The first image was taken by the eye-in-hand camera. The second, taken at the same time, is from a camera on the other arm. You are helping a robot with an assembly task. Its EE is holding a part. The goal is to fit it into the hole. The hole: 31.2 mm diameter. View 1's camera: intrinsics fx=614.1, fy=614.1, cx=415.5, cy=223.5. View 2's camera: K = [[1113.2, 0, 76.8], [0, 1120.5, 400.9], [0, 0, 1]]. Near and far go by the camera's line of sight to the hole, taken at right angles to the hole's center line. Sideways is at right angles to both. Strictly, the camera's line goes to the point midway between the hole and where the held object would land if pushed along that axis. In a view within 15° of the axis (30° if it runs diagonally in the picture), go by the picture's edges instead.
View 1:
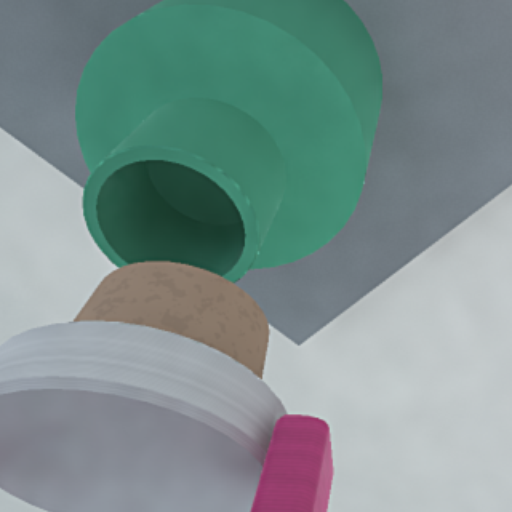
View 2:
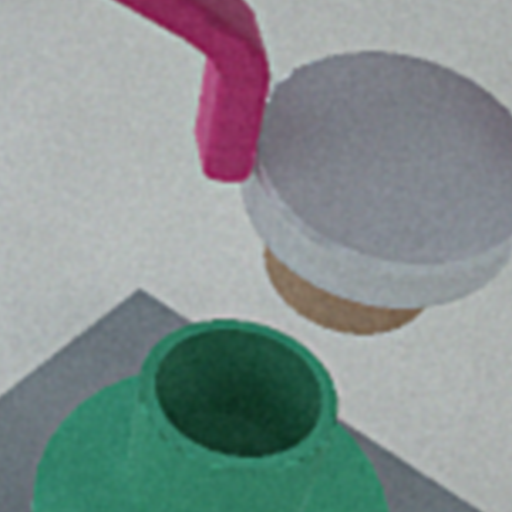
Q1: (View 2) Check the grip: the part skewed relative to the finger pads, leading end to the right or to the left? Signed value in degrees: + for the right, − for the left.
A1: 0
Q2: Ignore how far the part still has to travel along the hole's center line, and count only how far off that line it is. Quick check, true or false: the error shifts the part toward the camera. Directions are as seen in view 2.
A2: False
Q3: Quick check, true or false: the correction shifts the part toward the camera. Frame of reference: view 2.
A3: True
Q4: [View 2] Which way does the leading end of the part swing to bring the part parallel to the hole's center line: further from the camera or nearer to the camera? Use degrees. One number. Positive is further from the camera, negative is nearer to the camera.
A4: -9
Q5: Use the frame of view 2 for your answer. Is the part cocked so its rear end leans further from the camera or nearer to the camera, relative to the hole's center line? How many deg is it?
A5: nearer, 9°
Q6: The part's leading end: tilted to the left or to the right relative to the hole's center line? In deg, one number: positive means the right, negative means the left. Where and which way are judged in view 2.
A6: -3
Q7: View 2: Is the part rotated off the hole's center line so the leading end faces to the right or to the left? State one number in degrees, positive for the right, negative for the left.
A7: -3
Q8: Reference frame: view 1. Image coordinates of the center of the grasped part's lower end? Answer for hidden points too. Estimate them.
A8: [183, 321]
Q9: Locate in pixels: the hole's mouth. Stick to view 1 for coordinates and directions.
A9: [171, 226]
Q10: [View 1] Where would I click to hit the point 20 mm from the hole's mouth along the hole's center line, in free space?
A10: [130, 284]
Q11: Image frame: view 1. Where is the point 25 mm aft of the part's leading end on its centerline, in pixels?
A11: [124, 464]
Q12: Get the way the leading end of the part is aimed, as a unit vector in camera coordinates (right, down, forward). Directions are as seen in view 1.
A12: [0.04, -0.67, 0.74]
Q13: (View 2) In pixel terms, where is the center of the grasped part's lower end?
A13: [349, 262]
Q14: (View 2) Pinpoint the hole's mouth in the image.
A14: [238, 390]
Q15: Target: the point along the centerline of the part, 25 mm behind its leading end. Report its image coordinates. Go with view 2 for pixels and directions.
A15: [394, 157]
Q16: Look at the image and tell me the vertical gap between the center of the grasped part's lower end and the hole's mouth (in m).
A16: 0.0307 m
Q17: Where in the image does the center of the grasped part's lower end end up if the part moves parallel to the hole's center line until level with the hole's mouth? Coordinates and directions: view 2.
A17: [310, 384]
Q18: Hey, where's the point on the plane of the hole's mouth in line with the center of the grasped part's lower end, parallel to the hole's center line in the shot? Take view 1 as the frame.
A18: [235, 224]
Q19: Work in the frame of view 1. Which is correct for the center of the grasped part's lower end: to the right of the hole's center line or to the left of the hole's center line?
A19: right
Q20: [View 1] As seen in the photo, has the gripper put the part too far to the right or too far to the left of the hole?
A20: It has put it too far to the right.
